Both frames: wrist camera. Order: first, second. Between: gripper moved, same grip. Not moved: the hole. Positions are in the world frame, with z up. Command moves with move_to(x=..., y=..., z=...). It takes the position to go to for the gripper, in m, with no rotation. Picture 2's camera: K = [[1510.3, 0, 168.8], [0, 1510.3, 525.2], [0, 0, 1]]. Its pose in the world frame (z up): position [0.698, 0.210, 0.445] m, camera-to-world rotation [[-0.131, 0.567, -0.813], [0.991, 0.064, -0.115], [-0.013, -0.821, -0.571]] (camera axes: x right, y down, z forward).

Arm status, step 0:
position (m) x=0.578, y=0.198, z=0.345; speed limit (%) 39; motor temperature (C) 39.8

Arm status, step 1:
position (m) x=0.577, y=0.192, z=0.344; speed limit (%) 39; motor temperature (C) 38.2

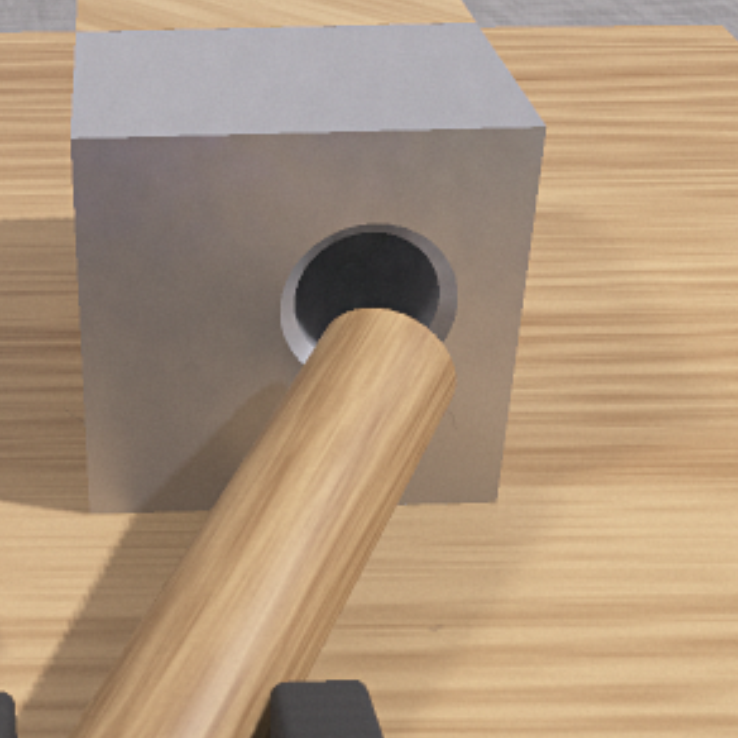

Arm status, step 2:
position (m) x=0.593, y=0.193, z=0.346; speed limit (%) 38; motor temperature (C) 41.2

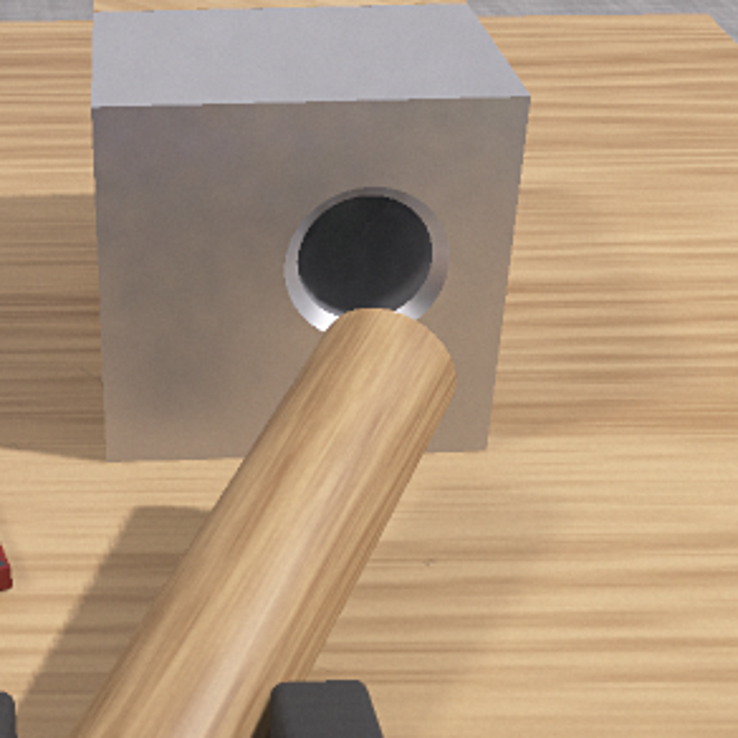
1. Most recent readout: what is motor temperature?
41.2 C
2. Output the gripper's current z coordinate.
0.346 m
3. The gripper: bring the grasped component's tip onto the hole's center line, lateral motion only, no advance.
move_to(x=0.593, y=0.193, z=0.350)
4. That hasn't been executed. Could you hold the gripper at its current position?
move_to(x=0.593, y=0.193, z=0.346)
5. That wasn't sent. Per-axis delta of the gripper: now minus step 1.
x=0.016, y=0.001, z=0.002
